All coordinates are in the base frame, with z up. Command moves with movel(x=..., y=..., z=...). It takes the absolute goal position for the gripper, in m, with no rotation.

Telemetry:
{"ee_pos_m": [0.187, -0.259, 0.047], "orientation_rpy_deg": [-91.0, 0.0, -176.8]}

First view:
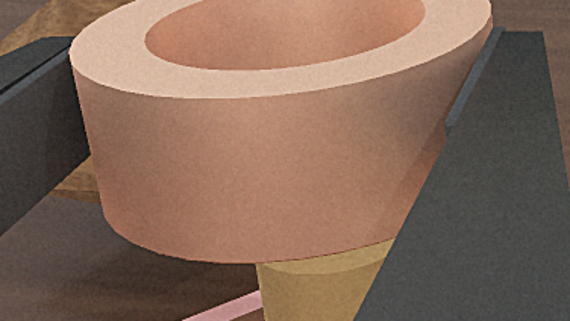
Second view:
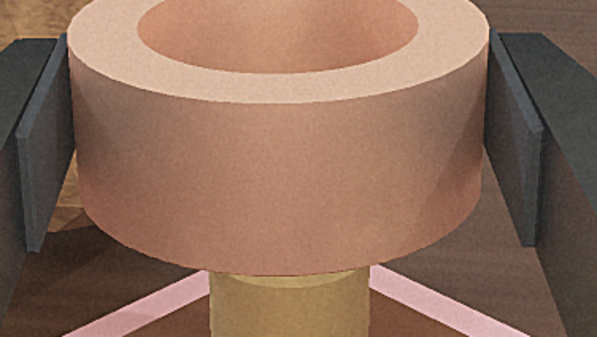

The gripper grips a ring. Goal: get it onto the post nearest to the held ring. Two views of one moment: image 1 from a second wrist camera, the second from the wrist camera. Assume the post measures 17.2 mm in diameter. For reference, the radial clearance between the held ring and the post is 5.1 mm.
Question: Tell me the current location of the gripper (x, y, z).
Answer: [0.187, -0.259, 0.047]
